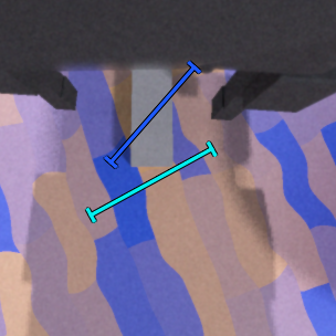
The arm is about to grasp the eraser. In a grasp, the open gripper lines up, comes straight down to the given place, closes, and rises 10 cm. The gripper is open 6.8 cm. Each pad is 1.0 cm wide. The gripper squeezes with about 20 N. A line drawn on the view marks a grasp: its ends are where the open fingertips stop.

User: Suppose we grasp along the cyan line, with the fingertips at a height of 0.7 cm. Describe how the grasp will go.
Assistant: It slips out as the fingers close.
